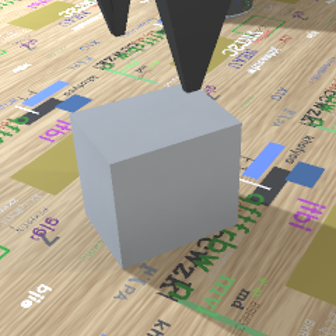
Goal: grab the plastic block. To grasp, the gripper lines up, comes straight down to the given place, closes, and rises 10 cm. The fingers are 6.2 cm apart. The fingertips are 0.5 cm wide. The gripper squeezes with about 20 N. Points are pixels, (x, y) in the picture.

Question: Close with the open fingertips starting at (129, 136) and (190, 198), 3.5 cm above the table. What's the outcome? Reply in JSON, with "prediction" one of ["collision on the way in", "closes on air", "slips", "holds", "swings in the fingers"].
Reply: {"prediction": "holds"}
